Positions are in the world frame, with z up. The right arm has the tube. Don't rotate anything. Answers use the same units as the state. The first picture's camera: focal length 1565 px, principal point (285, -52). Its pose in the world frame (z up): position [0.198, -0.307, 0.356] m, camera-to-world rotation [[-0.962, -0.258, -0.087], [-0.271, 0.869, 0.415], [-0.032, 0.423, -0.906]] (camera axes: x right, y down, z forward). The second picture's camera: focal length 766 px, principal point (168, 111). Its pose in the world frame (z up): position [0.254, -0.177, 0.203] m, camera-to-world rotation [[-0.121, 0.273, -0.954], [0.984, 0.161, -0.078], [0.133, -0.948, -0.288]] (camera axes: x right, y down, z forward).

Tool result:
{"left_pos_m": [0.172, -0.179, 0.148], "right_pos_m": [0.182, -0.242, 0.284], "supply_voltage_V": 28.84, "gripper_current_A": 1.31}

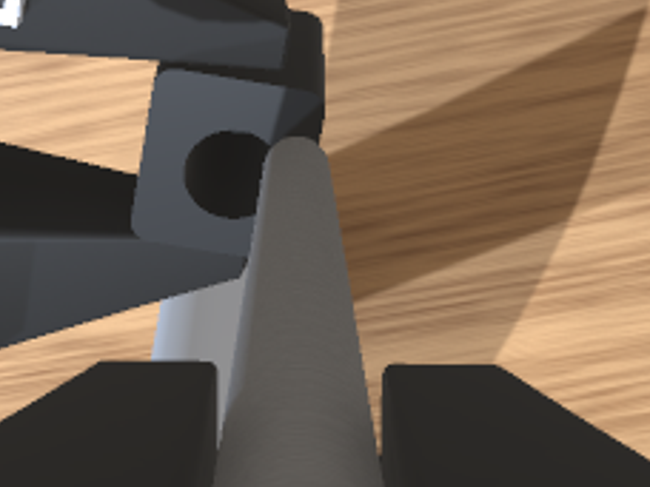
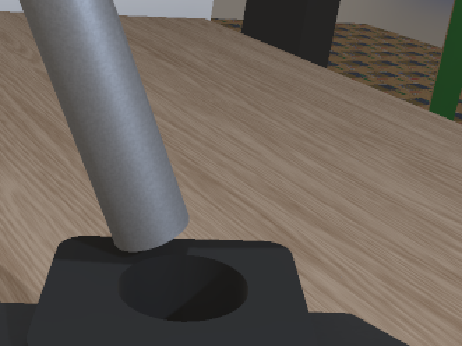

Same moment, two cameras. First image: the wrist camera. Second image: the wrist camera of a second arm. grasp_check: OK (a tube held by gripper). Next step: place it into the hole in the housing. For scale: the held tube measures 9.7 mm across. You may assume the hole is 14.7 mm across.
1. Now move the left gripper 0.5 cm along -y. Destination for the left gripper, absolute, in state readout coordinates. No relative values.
[0.172, -0.184, 0.148]
